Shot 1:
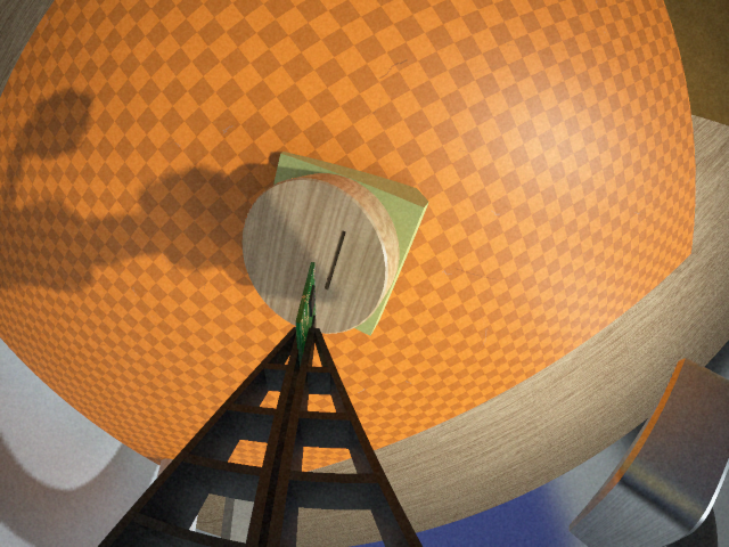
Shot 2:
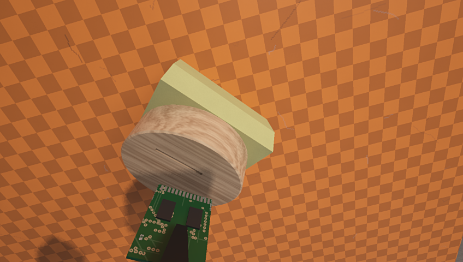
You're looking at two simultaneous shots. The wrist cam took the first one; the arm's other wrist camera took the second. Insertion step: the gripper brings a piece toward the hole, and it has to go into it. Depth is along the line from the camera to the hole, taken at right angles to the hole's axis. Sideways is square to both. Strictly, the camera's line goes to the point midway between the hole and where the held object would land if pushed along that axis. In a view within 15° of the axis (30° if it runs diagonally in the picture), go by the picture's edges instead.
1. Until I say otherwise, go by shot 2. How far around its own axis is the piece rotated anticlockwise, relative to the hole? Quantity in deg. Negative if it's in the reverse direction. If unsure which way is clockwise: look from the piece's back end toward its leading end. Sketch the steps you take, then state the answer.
Across its leading end, its midline runs from (158, 184) to (211, 200)
Matched to the hole, that would run from (161, 179) to (208, 204)
So it's rolled about 14° anticlockwise
Final answer: 14

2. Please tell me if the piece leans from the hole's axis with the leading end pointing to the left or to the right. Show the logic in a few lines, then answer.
Leading end at (185, 192)
10 mm back along its center line: (182, 206)
If it were straight, that would be at (179, 210)
The difference has a component of 1.2 px to the right
At about 1.97 px/mm, that's 1.2 / 1.97 = 0.6 mm
Its back end leans asin(0.6 / 10) = 3° that way, so its leading end points to the left
Final answer: left

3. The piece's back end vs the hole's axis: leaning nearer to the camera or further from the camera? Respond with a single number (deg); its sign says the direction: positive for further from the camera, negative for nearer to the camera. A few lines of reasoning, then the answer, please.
If it were straight, the piece would be seen about 65° from end-on
It's seen about 44° from end-on
Its back end leans 65 - 44 = 21° nearer to the camera, so its leading end points further from the camera
Final answer: -21

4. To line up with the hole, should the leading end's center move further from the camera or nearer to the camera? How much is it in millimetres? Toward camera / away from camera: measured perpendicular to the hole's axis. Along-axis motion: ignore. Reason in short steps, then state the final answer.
Shot 2: leading end at (185, 192), hole at (179, 162)
Shot 1: leading end at (313, 293), hole at (334, 261)
Let g be the gap along the axis, d the offset away from shot 2's camera, and s the offset to the right in shot 2
s ≈ 9.9 mm
In shot 2 it looks 13.7 mm out along the axis: 0.85 g + 0.52 d - 0.02 s = 13.7
In shot 1 it looks 4.6 mm across the axis (down is positive): -0.74 d + 0.67 s = 4.6
Solving: g = 14.7 mm, d = 2.7 mm
Final answer: 2.7 mm nearer
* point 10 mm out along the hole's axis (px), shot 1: (324, 269)
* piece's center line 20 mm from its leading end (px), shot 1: (307, 322)
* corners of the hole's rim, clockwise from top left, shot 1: (341, 230), (346, 232), (328, 290), (324, 288)
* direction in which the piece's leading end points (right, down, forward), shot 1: [-0.03, -0.48, 0.88]
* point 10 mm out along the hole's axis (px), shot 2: (172, 176)
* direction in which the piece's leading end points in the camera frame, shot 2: [0.00, -0.45, 0.89]
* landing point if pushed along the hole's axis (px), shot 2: (194, 170)
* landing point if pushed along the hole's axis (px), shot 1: (328, 280)

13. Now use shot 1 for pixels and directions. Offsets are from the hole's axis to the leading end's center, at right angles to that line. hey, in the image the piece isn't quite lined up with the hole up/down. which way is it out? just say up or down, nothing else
down

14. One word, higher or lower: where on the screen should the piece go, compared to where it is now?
higher
